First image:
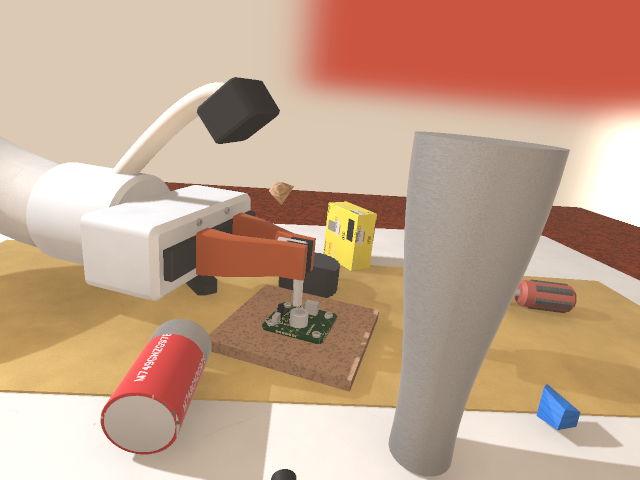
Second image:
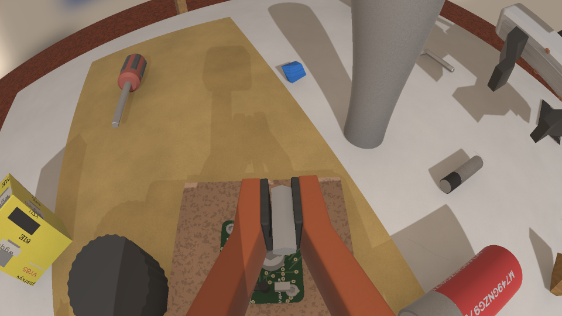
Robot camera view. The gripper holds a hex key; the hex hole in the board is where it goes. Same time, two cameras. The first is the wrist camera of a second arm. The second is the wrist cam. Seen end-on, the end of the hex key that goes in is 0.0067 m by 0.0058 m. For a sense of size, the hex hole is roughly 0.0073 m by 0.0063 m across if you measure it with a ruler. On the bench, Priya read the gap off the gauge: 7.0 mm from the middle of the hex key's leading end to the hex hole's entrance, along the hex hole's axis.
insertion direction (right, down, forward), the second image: [0.03, 0.63, 0.78]
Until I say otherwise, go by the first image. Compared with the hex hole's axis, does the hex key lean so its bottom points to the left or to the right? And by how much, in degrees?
right, 1.2°
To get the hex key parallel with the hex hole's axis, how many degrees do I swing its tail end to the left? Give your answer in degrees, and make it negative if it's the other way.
-1.2
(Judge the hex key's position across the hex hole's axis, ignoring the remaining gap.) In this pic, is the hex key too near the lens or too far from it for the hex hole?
Too near
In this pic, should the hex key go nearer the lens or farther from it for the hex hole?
Farther
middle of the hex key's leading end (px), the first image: (296, 304)
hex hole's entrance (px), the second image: (270, 252)
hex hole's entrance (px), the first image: (299, 311)
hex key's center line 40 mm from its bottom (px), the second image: (281, 204)
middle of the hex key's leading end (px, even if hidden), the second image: (279, 249)
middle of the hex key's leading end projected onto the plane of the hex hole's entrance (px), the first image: (296, 314)
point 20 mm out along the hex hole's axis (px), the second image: (266, 236)
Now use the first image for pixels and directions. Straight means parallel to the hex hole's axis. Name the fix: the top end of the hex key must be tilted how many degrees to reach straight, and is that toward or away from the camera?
2.5 degrees away from the camera
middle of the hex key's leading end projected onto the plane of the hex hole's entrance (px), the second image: (279, 254)
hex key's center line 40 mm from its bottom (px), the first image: (300, 248)
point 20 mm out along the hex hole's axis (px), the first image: (302, 284)
